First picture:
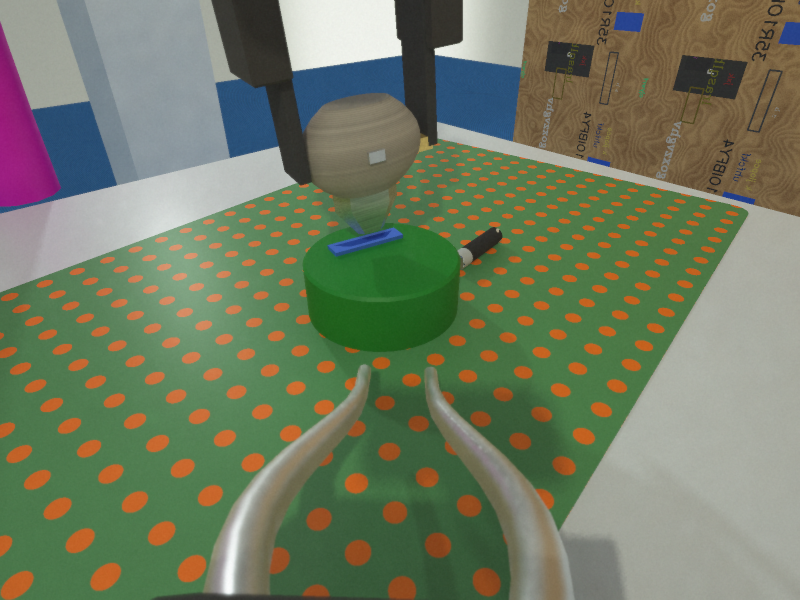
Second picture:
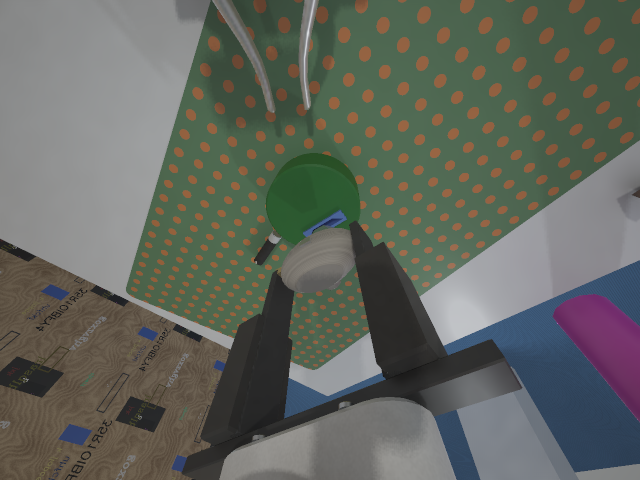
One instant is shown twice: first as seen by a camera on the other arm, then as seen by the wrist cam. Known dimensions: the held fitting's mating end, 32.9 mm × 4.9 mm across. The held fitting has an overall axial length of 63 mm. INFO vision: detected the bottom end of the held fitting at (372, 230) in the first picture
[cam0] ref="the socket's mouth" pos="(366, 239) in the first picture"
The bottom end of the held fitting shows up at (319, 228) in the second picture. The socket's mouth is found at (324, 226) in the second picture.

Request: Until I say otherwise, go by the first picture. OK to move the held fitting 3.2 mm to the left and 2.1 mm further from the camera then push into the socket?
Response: No. Tilt the held fitting's rear end 4 deg to the right and 4 deg further from the camera, pivoting on its leading end. Turn it 4 deg anticlockwise, as seen from its rear end. Then make that move, and push it straight in.
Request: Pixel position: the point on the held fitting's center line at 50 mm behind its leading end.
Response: (359, 132)
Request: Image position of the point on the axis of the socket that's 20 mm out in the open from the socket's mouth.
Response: (364, 203)
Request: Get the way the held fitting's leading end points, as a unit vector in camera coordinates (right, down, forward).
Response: [0.07, 0.79, 0.61]
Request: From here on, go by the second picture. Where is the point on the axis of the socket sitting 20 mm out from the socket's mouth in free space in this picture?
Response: (323, 240)
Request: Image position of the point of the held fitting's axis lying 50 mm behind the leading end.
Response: (319, 265)
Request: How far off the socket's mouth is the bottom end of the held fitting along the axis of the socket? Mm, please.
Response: 5.9 mm
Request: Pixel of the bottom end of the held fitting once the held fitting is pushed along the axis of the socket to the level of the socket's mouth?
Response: (320, 224)
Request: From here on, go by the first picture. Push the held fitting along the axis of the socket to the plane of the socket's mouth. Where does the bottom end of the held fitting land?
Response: (372, 241)
